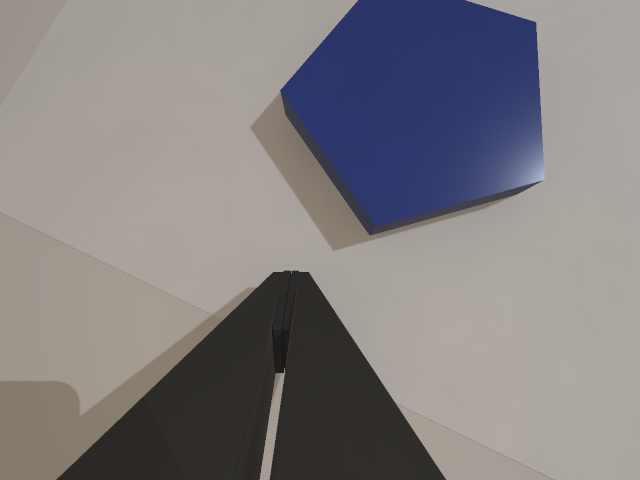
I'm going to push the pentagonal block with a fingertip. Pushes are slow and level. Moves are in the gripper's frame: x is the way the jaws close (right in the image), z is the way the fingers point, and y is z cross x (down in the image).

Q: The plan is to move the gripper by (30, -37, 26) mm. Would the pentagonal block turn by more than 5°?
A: No

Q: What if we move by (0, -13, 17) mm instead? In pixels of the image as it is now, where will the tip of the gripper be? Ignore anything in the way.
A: (295, 226)

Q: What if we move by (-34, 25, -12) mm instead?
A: (178, 380)
